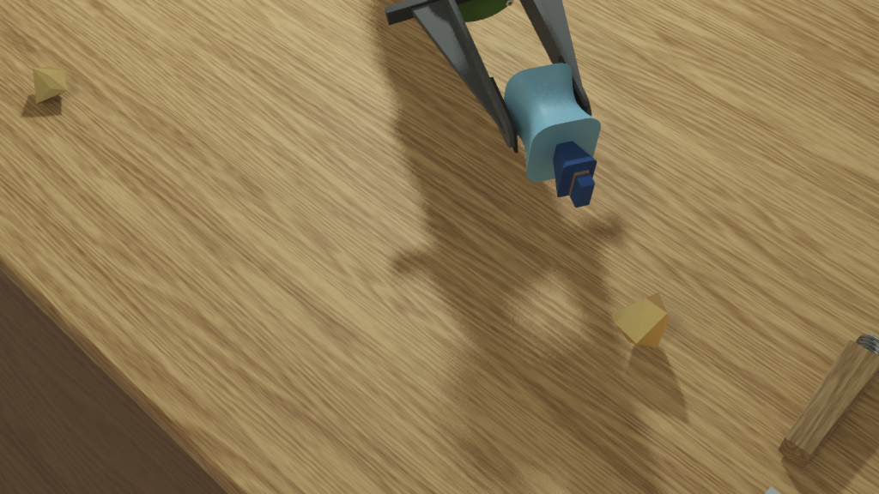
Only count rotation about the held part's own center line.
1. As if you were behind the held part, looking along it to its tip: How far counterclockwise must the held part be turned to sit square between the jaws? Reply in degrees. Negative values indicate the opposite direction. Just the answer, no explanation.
-9
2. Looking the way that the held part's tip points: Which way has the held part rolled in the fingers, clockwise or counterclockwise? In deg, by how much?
Counterclockwise, 9 degrees
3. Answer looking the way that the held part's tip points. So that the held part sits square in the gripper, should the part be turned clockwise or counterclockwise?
Clockwise
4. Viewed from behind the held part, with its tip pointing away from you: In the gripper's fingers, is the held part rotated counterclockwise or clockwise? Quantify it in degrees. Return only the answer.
Counterclockwise, 9 degrees
